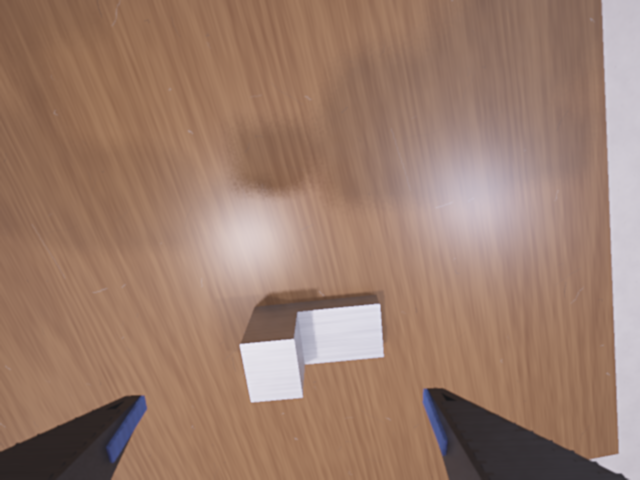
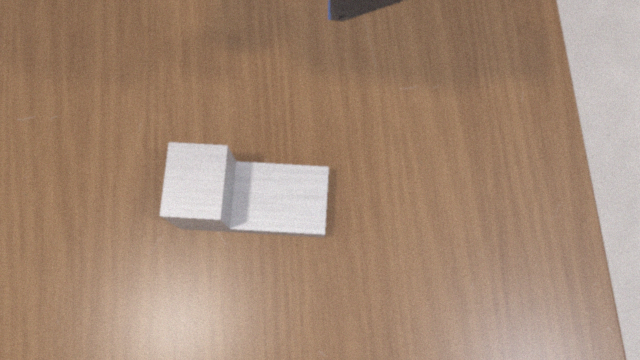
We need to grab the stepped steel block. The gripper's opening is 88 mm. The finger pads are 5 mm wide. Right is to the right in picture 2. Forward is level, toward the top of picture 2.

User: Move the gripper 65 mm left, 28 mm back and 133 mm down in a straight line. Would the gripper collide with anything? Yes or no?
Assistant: Yes
